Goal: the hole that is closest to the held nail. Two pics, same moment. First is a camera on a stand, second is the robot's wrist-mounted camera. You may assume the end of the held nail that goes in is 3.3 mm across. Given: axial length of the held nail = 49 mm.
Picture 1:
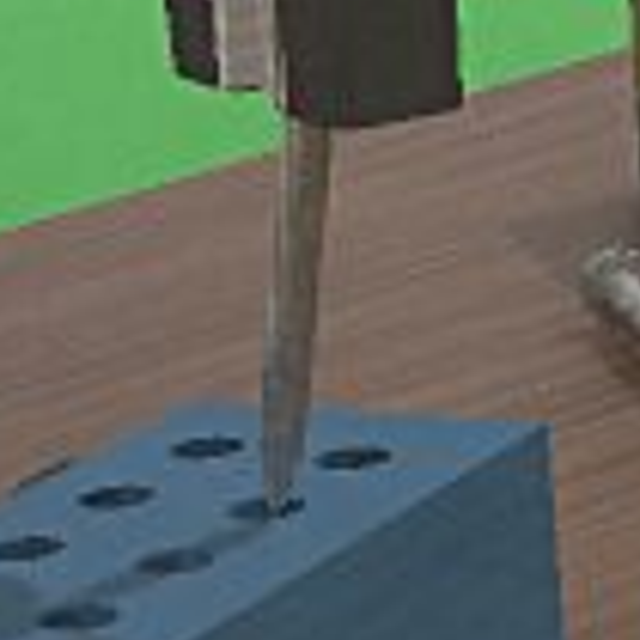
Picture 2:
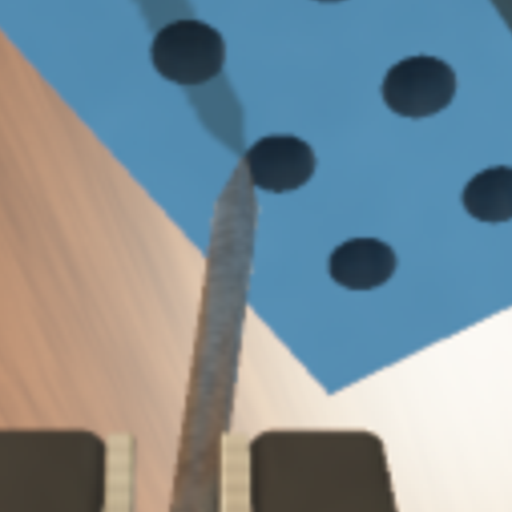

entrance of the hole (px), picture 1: [266, 508]
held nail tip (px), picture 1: [275, 516]
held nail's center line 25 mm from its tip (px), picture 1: [305, 162]
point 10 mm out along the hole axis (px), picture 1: [252, 368]
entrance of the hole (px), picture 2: [279, 163]
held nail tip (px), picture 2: [243, 159]
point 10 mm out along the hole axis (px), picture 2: [284, 249]
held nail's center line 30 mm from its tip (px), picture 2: [198, 480]
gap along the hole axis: 0 mm
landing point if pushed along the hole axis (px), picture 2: [243, 157]
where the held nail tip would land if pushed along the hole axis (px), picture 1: [275, 519]
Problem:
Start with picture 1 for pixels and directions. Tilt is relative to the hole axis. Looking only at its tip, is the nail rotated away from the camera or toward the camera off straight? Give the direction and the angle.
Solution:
Away from the camera, 3°
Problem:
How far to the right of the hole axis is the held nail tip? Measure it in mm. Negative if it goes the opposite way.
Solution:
1
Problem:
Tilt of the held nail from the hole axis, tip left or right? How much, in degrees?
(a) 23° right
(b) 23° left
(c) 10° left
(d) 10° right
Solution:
c
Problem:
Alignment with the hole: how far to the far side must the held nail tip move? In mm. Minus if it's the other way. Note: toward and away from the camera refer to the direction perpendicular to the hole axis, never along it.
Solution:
3
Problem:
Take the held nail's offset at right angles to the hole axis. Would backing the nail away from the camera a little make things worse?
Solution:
No
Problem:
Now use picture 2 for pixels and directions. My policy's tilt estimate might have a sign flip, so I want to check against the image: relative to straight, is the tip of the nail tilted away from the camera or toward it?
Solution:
The tip is tilted toward the camera.
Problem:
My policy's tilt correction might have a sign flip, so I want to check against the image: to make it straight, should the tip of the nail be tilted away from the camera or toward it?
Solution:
The tip should be tilted away from the camera.
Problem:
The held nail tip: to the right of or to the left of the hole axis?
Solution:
left
